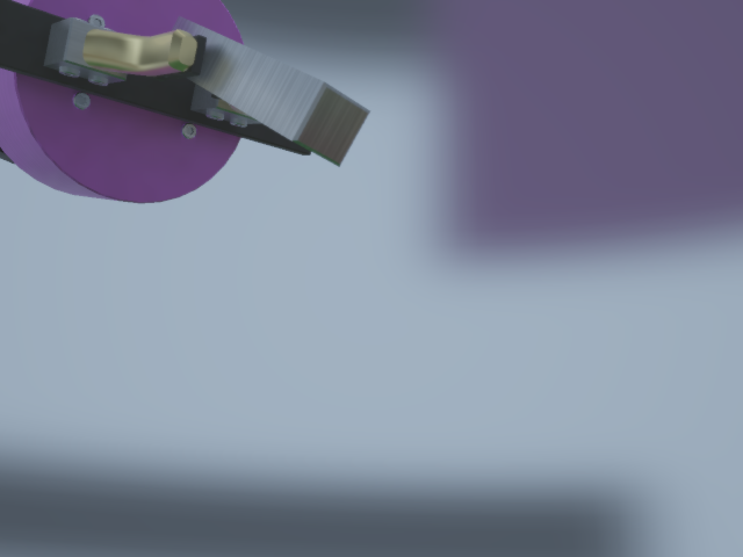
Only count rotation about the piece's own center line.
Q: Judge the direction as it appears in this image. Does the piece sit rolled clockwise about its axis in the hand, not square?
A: Yes

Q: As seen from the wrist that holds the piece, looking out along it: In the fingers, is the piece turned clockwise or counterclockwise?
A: Counterclockwise

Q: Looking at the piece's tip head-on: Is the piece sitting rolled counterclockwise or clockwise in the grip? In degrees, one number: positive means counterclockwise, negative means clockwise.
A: -11

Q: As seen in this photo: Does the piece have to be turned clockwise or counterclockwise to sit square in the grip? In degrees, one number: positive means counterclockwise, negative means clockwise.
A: 11
